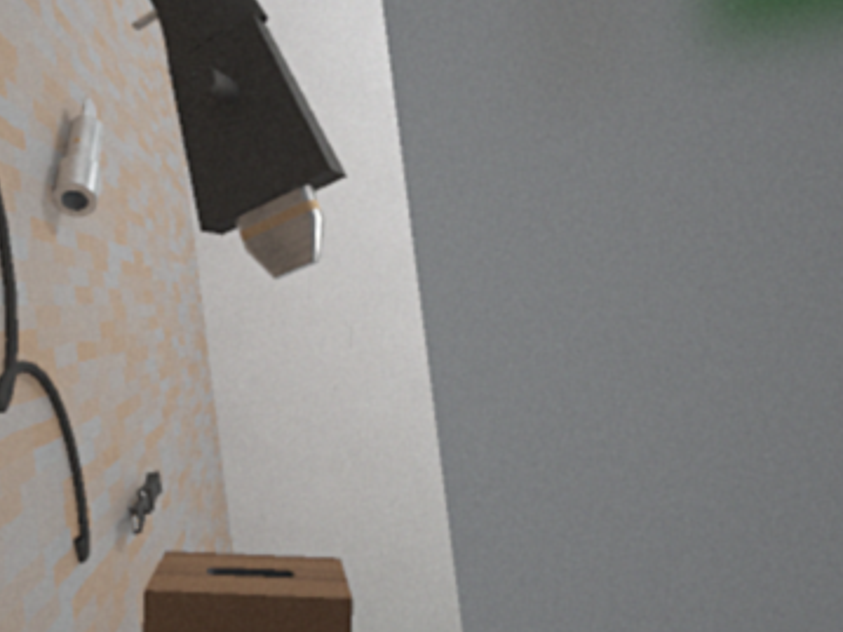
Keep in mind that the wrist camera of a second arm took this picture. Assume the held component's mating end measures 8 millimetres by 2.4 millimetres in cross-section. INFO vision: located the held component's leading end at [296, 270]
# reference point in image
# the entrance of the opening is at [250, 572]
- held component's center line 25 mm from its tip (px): [212, 31]
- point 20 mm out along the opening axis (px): [256, 357]
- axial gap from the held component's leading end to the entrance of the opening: 28 mm
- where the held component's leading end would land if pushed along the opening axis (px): [288, 583]
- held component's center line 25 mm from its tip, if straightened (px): [303, 5]
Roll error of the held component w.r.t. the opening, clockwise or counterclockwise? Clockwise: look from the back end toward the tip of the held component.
clockwise
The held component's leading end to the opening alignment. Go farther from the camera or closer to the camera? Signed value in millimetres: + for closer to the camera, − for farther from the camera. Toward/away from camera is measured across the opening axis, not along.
-3
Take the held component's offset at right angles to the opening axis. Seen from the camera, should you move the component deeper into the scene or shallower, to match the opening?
Deeper
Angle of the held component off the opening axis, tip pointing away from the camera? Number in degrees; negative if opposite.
-5
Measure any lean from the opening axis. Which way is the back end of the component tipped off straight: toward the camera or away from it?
The back end is tipped away from the camera.
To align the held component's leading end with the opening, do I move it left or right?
left
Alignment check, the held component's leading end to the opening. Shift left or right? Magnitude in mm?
left, 4 mm
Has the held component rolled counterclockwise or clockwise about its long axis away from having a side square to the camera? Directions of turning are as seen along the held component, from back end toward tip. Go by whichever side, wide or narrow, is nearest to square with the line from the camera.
clockwise
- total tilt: 21 degrees
